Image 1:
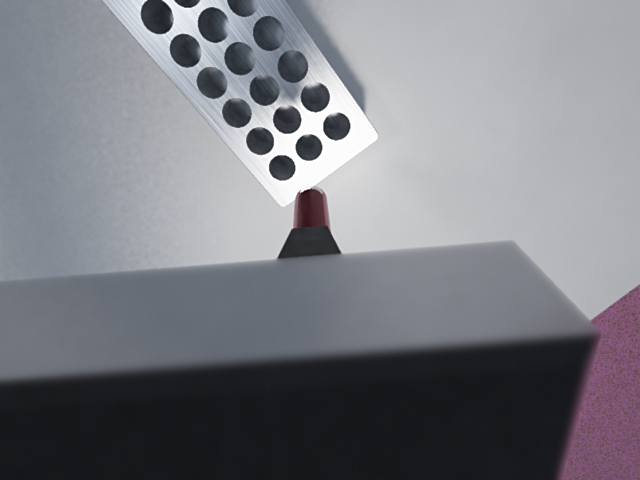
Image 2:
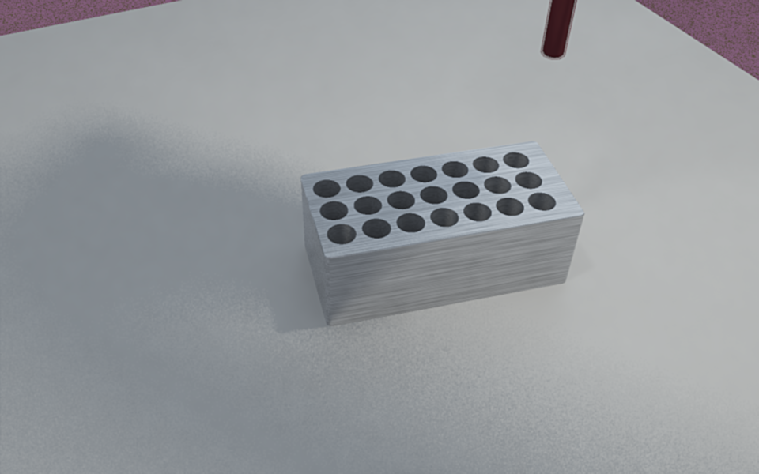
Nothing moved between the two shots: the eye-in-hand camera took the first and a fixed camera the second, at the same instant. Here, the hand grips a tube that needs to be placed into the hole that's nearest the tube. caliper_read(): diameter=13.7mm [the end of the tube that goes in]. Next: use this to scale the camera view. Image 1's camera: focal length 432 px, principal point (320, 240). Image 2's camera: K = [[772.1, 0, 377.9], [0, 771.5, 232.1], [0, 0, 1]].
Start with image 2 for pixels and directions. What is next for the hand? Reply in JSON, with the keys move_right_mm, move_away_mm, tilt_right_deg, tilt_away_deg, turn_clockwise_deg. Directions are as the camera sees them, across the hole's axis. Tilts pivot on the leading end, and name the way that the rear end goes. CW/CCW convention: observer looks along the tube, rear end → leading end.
{"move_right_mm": 0.8, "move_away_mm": 0.4, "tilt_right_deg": 0, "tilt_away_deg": 0, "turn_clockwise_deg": 0}
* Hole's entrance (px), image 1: (308, 147)
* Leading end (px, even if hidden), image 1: (310, 200)
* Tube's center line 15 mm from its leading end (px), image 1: (311, 214)
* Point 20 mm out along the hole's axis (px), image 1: (309, 156)
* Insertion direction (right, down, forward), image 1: [-0.04, -0.45, 0.89]
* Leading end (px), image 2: (552, 54)
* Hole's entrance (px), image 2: (528, 180)
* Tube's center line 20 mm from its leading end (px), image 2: (559, 20)
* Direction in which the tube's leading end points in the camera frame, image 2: [-0.02, 0.72, 0.69]
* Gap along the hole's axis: 89.5 mm
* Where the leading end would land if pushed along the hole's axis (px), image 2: (527, 180)
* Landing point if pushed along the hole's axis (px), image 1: (308, 146)
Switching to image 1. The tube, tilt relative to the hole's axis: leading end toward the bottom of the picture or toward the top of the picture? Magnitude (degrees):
0 degrees
